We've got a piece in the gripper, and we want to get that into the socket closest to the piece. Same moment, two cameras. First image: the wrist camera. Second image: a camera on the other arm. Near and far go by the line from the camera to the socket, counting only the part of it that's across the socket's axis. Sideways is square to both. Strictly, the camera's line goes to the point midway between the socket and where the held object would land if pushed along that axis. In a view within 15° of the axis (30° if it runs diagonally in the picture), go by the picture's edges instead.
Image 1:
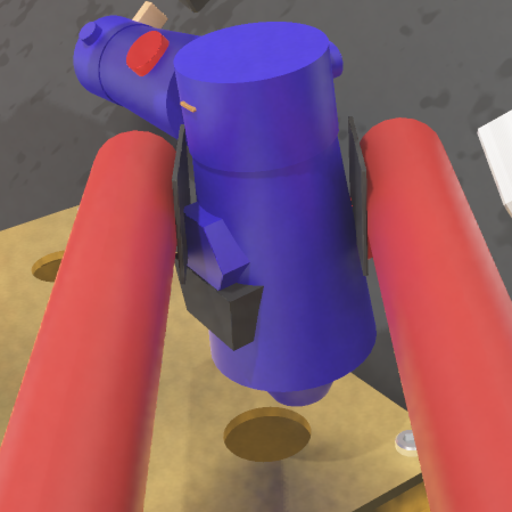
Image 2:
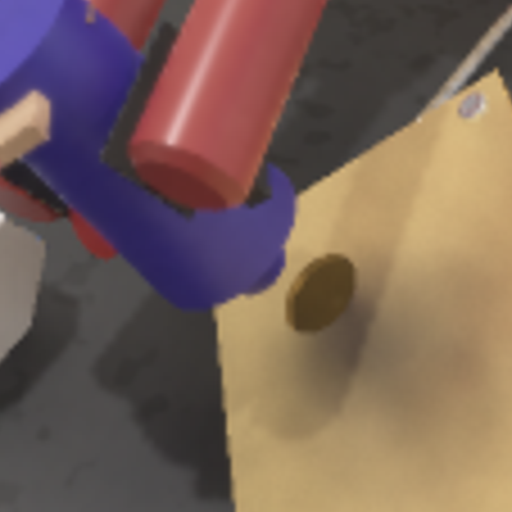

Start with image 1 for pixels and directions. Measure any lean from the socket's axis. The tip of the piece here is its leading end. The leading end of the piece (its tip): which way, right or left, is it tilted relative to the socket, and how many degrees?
Right, 4°

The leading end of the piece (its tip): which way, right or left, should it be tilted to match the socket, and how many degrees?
Left, 4°

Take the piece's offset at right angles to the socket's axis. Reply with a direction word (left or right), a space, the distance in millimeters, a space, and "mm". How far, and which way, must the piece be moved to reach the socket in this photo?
left 6 mm

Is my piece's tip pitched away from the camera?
Yes.
